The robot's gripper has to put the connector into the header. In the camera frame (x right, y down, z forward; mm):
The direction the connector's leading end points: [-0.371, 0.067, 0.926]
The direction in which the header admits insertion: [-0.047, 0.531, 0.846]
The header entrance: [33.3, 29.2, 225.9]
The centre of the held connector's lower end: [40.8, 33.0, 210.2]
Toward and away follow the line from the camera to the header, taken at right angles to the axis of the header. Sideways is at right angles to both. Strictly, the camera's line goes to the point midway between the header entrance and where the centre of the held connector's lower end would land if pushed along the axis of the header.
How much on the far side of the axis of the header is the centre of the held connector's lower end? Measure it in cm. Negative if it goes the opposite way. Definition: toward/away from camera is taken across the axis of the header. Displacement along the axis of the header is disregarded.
-0.71
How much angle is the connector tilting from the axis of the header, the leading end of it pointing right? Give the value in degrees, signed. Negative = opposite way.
-30
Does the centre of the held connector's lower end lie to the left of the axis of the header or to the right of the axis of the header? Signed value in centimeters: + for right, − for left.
1.15
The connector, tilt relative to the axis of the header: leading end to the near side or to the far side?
Far side
